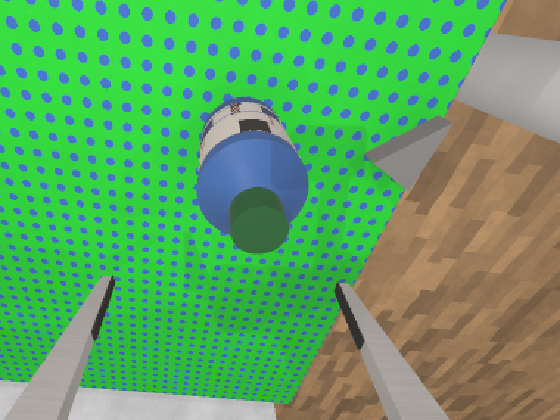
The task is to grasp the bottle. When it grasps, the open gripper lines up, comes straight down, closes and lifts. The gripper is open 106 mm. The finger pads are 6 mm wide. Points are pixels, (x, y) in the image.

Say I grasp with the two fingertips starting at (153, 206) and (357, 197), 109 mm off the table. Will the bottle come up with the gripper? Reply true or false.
true
